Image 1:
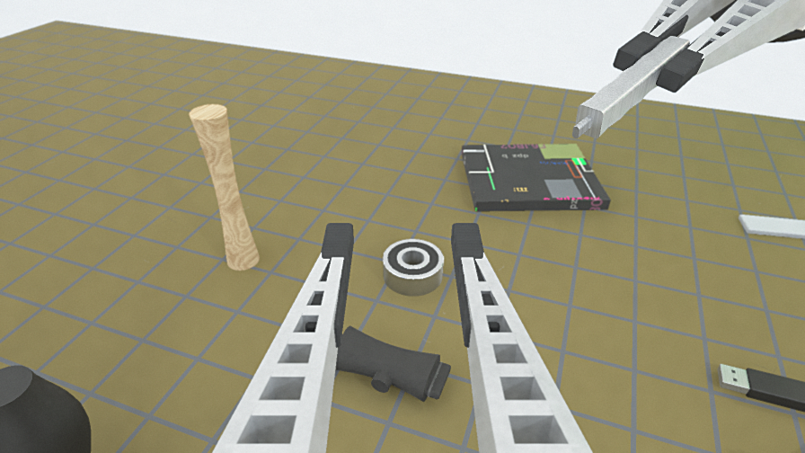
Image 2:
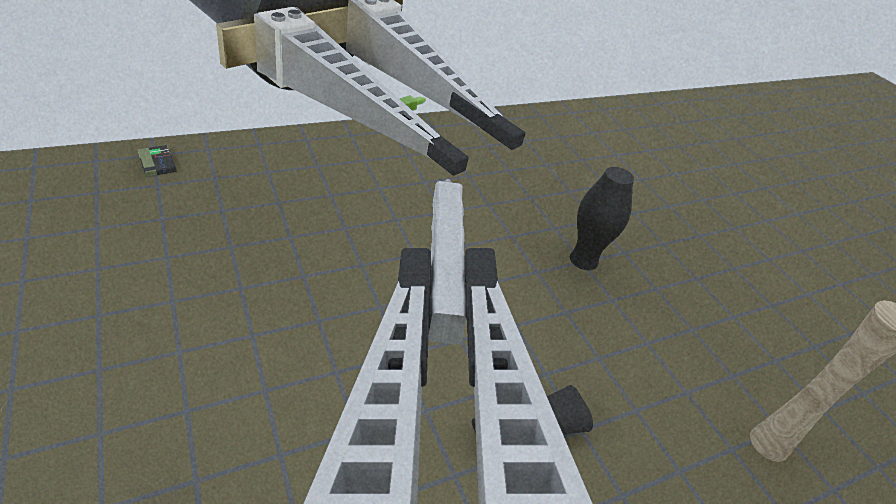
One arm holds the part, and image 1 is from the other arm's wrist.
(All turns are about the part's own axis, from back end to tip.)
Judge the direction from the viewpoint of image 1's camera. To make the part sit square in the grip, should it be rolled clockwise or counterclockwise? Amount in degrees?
Clockwise, 8°
